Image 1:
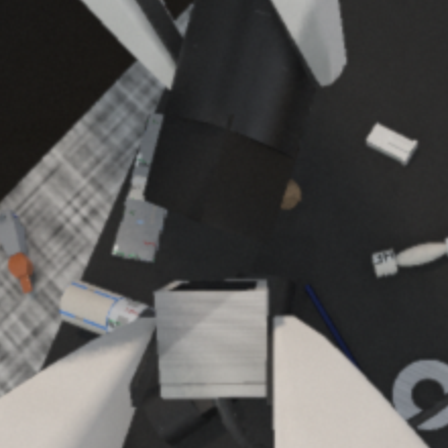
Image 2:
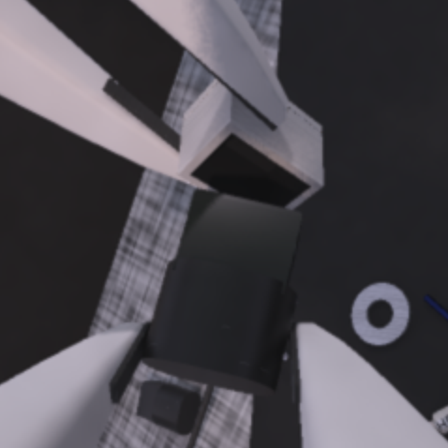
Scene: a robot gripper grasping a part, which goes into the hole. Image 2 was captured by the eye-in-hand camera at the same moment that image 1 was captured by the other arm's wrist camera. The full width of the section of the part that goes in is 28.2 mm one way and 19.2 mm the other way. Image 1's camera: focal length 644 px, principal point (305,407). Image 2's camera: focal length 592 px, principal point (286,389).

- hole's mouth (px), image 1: (216,285)
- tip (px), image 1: (203,222)
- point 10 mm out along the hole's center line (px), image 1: (214,243)
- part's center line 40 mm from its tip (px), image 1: (254,45)
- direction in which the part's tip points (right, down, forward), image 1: [-0.32, 0.92, 0.24]
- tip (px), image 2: (250,216)
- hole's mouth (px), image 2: (251,180)
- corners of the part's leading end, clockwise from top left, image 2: (198,187), (300,211), (296,241), (204,219)
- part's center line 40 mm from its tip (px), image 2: (214,356)
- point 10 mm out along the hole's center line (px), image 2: (250,208)
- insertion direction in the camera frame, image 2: [0.00, -0.91, 0.41]
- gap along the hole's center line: 15.1 mm
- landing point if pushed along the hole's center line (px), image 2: (251,173)
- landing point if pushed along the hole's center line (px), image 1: (206,286)

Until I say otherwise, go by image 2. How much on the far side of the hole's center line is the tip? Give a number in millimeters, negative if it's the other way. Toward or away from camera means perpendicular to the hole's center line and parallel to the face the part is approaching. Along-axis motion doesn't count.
-2.8

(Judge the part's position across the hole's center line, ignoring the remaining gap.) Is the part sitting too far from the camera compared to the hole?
No

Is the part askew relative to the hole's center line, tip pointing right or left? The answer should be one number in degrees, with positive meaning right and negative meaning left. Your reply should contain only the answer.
12

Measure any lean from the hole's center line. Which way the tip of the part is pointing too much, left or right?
It points too much to the right.

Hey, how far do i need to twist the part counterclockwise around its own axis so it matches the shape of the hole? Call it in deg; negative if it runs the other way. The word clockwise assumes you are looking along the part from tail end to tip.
-38

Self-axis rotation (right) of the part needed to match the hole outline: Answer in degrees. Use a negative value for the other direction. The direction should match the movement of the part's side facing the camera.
38

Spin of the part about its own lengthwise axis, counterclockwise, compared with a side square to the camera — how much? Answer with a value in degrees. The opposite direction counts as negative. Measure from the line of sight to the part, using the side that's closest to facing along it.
7

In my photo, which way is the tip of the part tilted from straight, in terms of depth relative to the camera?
Toward the camera
